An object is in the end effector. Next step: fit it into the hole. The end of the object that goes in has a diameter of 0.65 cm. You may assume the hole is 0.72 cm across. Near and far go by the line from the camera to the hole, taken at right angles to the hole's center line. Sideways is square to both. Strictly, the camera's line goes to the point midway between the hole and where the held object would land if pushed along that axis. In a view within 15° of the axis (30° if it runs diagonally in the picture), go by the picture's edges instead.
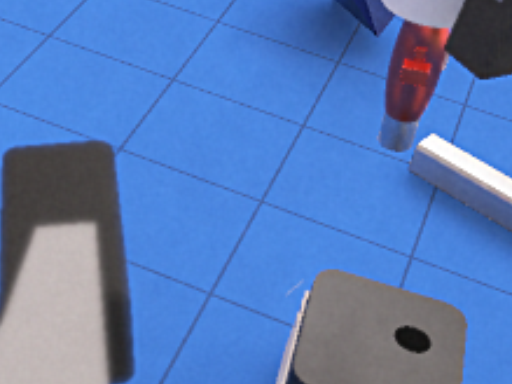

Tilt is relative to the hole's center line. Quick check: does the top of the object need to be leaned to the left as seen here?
No.
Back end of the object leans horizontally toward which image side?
Left
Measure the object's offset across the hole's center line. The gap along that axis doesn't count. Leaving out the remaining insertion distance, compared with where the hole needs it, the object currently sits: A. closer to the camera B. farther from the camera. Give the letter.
B
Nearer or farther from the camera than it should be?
farther
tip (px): (394, 142)
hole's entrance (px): (412, 339)
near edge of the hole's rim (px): (408, 351)
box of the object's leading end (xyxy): [377, 132, 412, 152]
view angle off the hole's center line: 49°
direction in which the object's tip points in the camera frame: [-0.05, 0.74, 0.67]
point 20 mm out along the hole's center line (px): (448, 262)
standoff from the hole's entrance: 29.9 mm
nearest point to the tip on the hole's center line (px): (468, 220)
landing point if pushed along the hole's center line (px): (349, 260)
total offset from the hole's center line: 23.1 mm
